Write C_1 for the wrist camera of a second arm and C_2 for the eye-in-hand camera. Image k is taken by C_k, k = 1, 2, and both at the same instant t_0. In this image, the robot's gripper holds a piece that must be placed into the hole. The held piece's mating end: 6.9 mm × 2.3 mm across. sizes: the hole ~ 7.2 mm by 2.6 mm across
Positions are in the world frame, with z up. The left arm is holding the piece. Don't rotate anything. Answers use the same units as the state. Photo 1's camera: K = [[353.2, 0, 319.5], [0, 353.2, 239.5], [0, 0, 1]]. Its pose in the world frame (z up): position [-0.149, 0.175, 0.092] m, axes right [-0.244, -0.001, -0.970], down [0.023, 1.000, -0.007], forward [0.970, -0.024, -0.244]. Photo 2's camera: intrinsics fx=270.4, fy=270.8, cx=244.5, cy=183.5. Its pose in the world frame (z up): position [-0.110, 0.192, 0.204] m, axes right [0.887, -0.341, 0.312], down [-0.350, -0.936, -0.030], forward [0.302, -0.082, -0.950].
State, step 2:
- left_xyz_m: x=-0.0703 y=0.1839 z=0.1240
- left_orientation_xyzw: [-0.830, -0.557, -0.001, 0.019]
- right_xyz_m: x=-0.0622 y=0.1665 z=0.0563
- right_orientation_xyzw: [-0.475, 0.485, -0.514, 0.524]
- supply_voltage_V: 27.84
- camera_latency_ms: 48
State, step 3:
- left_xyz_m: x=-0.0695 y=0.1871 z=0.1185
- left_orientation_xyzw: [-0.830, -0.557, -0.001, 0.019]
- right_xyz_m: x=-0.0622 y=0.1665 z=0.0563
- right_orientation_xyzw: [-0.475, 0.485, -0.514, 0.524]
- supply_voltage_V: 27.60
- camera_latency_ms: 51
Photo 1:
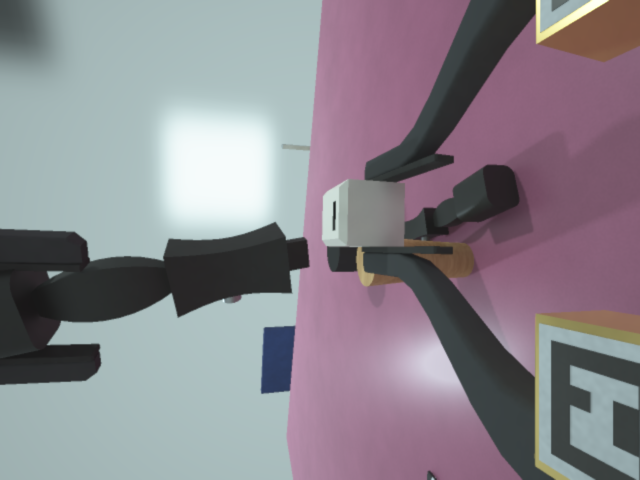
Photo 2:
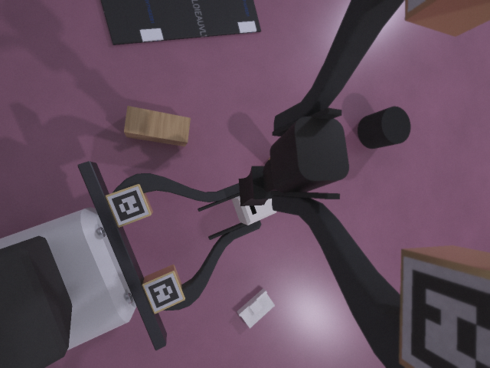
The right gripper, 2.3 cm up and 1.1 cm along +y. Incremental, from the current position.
x=0.0000 y=0.0110 z=0.0230
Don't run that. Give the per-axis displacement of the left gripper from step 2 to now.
x=0.0008 y=0.0032 z=-0.0055
